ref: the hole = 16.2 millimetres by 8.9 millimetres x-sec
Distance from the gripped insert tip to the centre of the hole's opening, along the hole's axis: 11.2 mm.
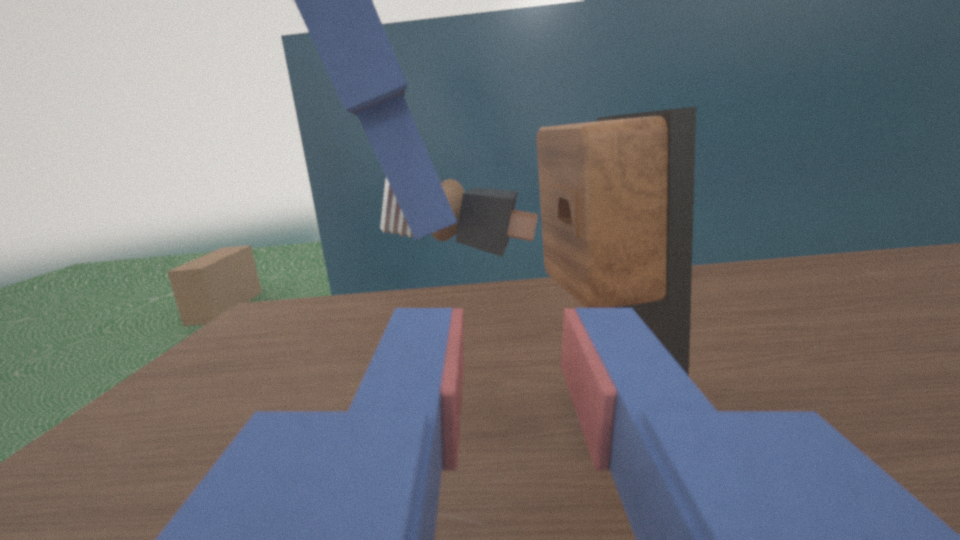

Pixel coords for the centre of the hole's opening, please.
(564, 210)

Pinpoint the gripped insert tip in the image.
(535, 226)

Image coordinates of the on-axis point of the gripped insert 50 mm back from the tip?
(400, 201)

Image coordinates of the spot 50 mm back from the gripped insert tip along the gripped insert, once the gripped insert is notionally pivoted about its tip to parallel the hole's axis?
(394, 245)

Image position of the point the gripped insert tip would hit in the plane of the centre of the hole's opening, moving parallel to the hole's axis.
(565, 222)

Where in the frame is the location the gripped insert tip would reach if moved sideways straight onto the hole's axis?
(533, 214)

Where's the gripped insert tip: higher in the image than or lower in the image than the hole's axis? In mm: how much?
Lower, 4.4 mm

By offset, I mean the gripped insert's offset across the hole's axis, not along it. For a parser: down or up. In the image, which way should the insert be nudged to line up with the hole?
up

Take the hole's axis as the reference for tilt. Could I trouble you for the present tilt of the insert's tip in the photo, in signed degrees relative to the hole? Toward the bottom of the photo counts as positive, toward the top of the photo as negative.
+18°

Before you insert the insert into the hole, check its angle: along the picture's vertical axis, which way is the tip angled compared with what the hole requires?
Down

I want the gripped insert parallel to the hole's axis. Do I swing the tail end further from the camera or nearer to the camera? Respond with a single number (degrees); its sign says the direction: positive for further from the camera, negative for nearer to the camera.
-14

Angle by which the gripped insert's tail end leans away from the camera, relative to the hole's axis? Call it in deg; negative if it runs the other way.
+14
